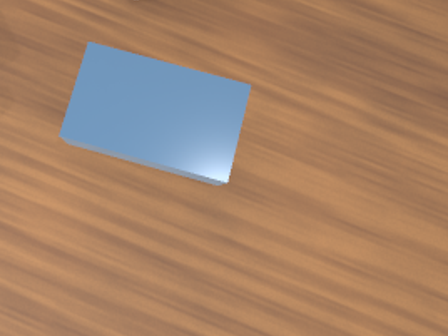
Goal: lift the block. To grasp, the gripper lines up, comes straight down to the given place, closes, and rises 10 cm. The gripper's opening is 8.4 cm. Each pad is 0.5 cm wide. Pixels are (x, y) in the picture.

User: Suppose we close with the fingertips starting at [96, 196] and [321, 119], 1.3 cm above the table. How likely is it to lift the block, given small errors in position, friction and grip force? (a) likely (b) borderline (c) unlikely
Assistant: c
